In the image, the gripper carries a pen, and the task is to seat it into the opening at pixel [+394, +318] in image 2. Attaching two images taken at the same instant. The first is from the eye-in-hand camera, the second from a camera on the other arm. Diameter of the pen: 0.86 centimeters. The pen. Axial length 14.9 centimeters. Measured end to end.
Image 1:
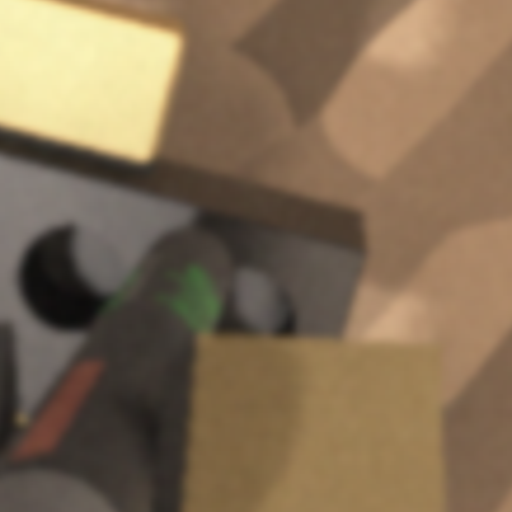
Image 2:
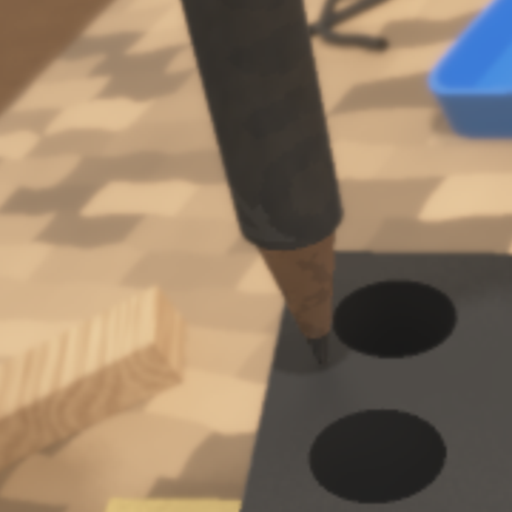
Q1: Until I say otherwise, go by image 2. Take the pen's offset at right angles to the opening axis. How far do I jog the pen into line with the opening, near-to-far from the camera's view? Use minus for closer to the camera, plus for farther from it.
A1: +5.4 mm

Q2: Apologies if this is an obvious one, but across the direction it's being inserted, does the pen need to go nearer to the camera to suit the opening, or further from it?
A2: further

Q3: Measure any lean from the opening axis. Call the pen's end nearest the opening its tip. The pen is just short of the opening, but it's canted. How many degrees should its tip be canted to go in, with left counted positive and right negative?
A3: +4°

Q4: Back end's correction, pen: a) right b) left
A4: a

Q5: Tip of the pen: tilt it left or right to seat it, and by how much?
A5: Left by 4°

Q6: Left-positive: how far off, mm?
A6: 6.9 mm
